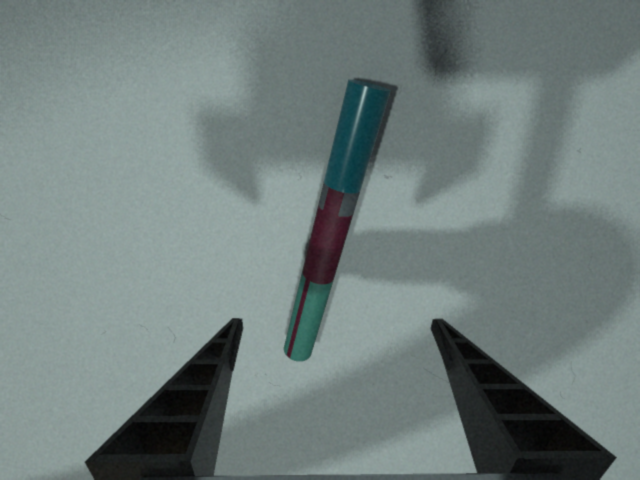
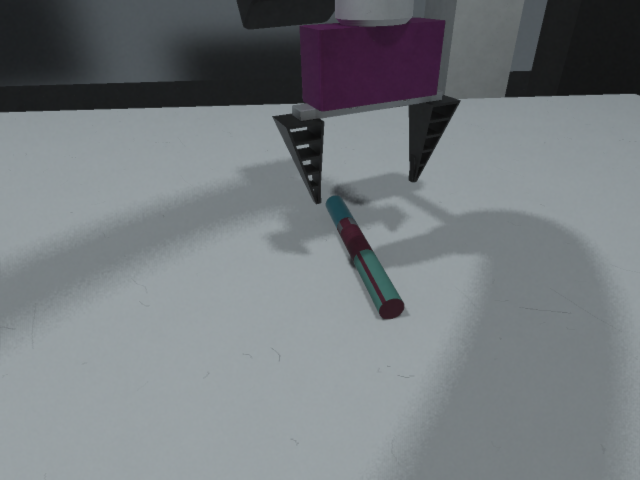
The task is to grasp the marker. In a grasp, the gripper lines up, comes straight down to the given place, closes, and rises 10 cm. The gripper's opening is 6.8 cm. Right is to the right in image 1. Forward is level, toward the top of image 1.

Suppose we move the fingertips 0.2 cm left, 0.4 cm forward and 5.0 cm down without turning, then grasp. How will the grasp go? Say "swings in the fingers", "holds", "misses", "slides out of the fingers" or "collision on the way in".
holds

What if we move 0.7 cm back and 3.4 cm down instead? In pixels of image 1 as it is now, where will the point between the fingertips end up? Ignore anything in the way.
(332, 281)

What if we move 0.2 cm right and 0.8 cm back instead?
(341, 340)

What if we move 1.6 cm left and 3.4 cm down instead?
(297, 269)

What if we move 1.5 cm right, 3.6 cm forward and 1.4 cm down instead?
(381, 215)

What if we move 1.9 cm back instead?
(336, 359)

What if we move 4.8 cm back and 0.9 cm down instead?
(333, 389)
